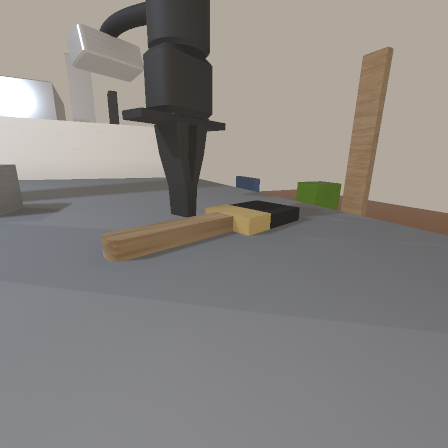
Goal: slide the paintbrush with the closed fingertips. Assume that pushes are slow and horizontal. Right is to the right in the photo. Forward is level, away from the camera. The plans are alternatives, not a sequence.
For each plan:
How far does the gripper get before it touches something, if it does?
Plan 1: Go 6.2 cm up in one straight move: All the way
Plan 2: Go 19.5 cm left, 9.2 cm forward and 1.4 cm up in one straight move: All the way
